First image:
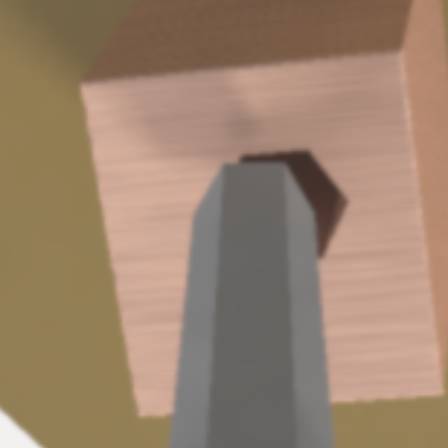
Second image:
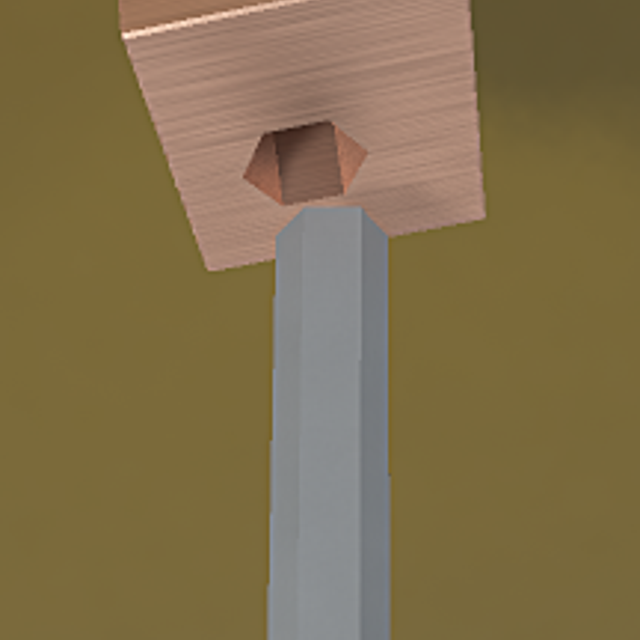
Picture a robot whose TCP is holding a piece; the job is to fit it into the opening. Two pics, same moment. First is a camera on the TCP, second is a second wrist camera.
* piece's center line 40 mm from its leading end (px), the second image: (329, 586)

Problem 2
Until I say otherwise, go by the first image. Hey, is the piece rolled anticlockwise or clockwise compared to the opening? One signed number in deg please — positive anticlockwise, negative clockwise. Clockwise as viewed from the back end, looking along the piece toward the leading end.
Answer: -8

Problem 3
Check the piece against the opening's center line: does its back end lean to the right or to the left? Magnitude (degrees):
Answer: right, 5°

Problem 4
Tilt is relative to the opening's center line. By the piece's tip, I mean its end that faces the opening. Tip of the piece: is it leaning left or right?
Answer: Left.
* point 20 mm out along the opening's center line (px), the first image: (258, 281)
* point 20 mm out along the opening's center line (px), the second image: (326, 320)
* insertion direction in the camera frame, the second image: [-0.11, -0.92, 0.37]
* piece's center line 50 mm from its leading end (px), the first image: (252, 400)
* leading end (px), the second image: (331, 236)
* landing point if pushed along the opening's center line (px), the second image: (323, 176)
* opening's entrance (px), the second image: (305, 164)
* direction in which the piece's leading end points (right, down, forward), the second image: [0.01, -0.96, 0.29]
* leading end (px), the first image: (253, 213)
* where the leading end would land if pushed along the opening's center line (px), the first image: (263, 186)
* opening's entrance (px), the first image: (282, 207)

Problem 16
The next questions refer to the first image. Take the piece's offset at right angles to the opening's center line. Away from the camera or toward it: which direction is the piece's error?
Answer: Toward the camera.

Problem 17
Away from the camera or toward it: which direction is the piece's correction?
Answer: Away from the camera.

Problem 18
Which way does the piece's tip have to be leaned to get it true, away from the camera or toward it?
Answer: Toward
